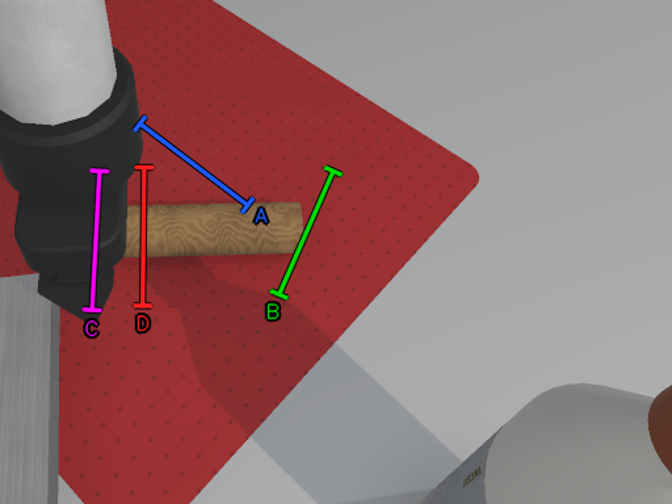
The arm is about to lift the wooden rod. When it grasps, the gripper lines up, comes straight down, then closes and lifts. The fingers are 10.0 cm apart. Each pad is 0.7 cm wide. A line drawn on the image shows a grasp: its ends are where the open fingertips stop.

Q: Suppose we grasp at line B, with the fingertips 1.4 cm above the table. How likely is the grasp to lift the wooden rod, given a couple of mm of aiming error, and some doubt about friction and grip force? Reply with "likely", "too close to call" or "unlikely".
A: unlikely
